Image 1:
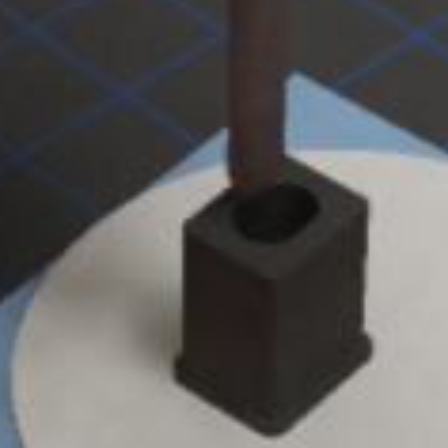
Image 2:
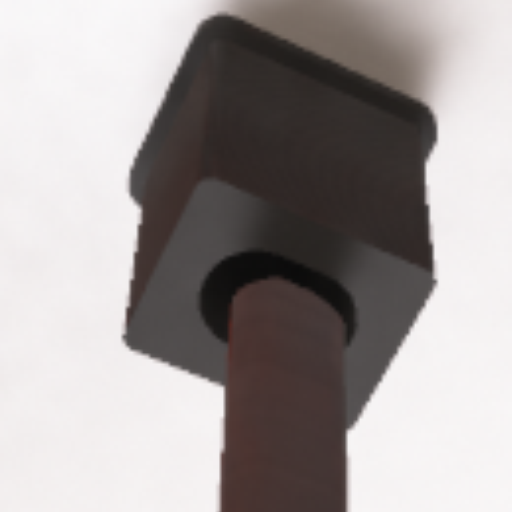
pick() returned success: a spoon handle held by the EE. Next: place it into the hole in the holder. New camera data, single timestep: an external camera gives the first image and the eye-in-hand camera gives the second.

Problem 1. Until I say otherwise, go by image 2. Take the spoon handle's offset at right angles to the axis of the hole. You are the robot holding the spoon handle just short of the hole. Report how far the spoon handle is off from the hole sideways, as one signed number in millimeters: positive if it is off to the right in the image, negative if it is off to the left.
+0.9 mm
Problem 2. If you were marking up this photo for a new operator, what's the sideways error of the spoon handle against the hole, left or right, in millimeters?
Right, 0.9 mm
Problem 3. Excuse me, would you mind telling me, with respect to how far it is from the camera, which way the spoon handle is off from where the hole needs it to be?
Too near the camera
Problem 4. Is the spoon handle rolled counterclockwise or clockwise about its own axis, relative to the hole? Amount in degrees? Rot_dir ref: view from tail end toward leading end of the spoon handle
0 degrees
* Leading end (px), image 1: (255, 184)
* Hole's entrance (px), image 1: (276, 213)
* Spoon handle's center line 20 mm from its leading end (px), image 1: (256, 99)
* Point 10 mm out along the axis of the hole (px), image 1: (277, 172)
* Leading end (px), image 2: (287, 301)
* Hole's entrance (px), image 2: (278, 311)
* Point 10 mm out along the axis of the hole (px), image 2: (277, 360)
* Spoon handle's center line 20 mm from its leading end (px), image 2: (286, 405)
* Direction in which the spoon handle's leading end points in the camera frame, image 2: [-0.02, -0.58, 0.81]
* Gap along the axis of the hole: 5.3 mm
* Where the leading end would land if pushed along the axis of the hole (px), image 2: (288, 276)
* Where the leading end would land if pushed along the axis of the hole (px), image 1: (255, 205)
